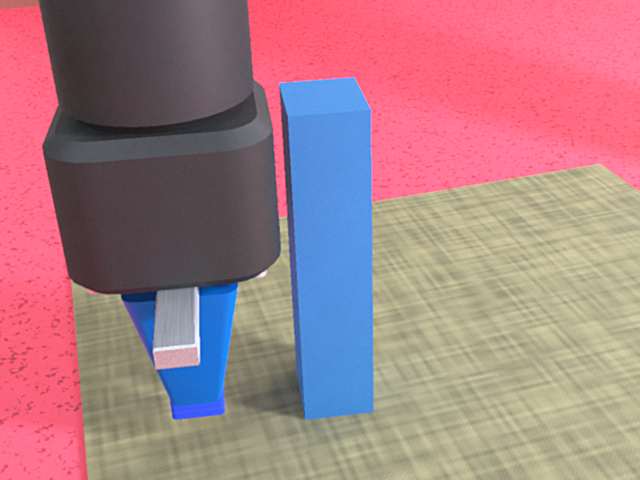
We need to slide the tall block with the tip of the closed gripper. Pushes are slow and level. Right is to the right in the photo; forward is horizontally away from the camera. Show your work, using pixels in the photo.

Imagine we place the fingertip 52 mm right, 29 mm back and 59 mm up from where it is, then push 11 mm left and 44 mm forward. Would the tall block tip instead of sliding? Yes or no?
Center of mass: (328, 256)
Path: (375, 281) to (328, 201)
The push is 70 mm up, and the edge of the base is 14 mm past the center of mass.
Tipping takes table friction over about 0.2, and most tables have more.
Answer: Yes
